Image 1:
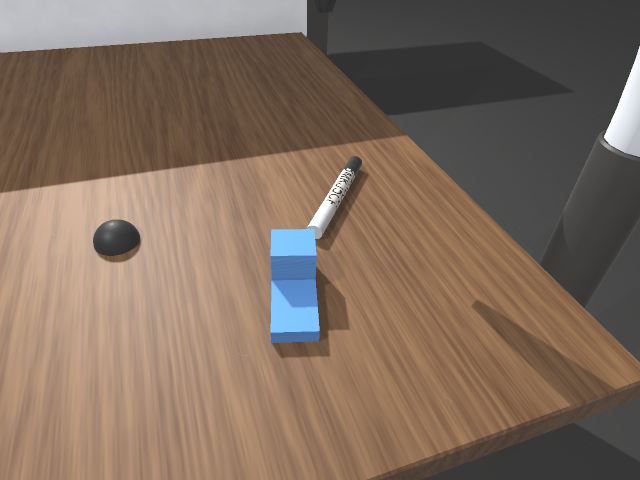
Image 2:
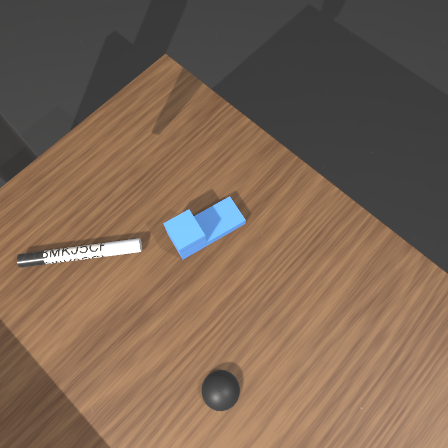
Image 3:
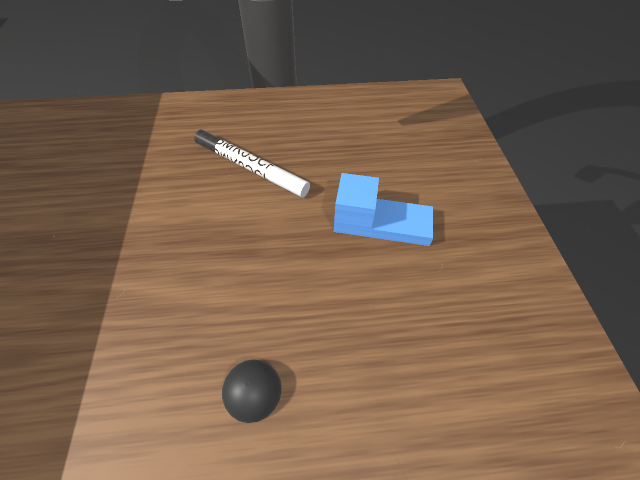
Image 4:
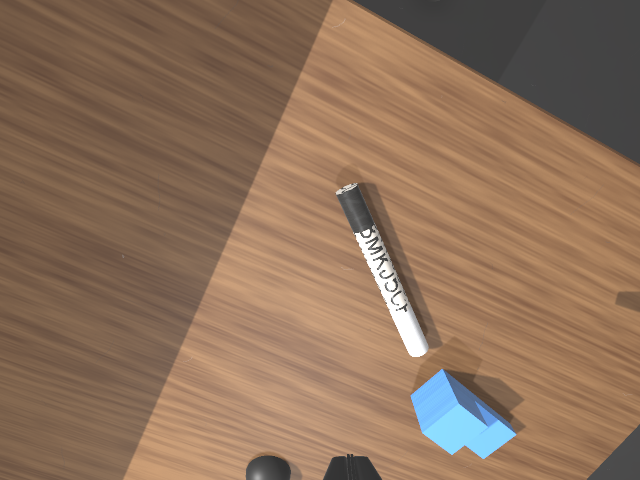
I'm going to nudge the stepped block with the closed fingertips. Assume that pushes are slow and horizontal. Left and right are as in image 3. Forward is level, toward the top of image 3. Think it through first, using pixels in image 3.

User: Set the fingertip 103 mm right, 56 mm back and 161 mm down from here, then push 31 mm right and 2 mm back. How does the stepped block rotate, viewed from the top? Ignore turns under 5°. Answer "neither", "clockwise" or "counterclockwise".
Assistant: Center of mass: (371, 211)
Path: (309, 208) to (344, 209)
Looking along the push, its line passes 1 mm left of the center of mass.
That leaves almost no lever to turn it.
Answer: neither
